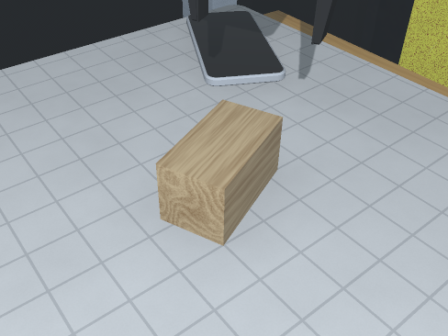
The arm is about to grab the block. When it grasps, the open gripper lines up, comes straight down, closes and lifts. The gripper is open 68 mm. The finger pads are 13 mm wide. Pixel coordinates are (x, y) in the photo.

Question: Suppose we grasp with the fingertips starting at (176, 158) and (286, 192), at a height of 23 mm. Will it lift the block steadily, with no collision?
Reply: Yes
